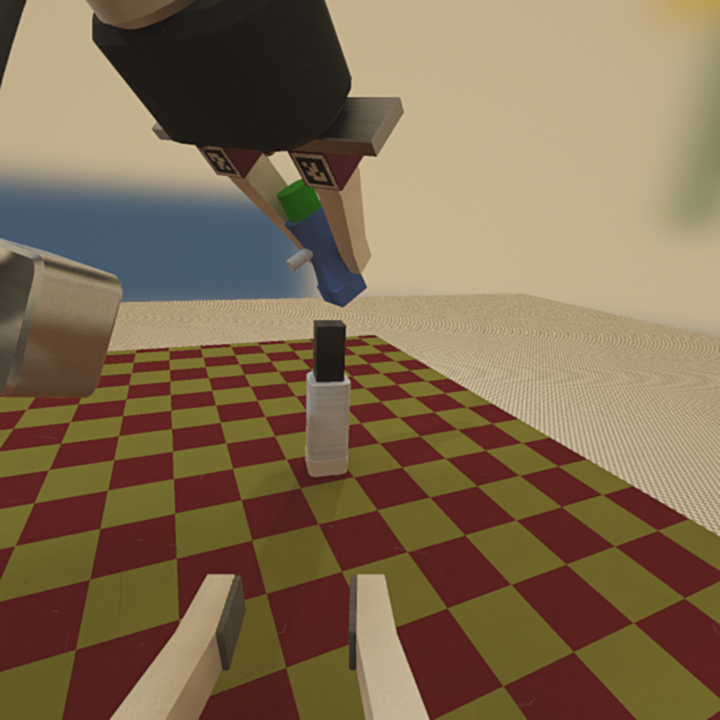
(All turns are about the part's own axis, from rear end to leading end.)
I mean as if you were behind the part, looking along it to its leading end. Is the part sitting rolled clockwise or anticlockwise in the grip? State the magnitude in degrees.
15° clockwise

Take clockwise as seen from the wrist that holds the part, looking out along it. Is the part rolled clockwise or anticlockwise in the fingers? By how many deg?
15° clockwise
